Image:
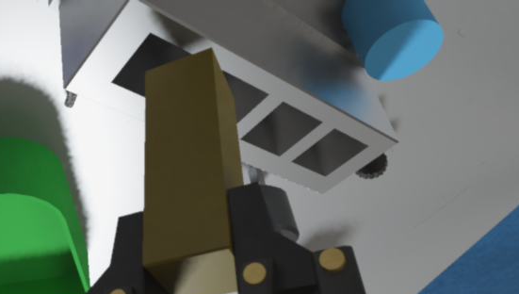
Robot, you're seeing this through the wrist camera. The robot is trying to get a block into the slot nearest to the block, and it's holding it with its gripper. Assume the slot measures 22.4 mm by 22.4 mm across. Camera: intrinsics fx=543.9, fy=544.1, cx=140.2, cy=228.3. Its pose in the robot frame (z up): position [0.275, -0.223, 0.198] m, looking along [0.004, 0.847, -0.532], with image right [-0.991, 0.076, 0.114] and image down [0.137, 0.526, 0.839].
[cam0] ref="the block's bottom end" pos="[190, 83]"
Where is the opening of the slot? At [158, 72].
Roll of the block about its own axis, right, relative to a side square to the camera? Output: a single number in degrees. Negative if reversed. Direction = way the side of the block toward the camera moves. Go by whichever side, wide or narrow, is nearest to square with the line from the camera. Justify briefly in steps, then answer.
Across its tip, its midline runs from [160, 94] to [221, 73]
Square to the camera, that would run from [158, 86] to [223, 81]
So it's rolled about 18° left
So: -18

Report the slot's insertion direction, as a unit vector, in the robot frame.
[0.00, 0.00, -1.00]

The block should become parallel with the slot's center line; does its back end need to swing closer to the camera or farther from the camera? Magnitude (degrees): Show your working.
If it were straight, the block would be seen about 44° from end-on
It's seen about 41° from end-on
Its back end leans 44 - 41 = 3° closer to the camera, so its tip points farther from the camera
So: Farther, 3°

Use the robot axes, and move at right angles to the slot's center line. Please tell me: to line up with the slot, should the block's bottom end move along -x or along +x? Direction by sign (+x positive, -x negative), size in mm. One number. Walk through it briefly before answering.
Move right ≈ -9.2 mm, along [-0.99, -0.13, 0.00]
Move farther from the camera ≈ 2.4 mm, along [-0.13, 0.99, 0.00]
x: -9.2 × -0.99 + 2.4 × -0.13 = 8.8 mm
So: 8.8

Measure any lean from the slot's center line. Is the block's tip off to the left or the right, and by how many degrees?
The right, 7°

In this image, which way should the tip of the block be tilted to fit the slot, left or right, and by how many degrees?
Left, 7 degrees

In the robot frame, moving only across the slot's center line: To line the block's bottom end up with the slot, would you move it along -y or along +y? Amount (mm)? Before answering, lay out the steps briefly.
Move right ≈ -9.2 mm, along [-0.99, -0.13, 0.00]
Move farther from the camera ≈ 2.4 mm, along [-0.13, 0.99, 0.00]
y: -9.2 × -0.13 + 2.4 × 0.99 = 3.6 mm
So: +y, 3.6 mm

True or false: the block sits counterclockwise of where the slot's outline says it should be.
False.

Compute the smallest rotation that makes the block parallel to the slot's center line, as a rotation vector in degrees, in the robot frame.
[-2, -7, 0]

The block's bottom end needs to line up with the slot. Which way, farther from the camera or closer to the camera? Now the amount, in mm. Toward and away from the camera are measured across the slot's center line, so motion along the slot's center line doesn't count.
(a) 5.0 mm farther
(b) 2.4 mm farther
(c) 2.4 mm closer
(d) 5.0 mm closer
b
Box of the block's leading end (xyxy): [147, 47, 231, 115]
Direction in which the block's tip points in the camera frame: [0.01, -0.83, 0.56]
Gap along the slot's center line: 11.0 mm
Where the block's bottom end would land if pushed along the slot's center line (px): [184, 59]
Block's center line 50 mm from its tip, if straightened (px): [222, 219]
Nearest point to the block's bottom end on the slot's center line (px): [162, 96]
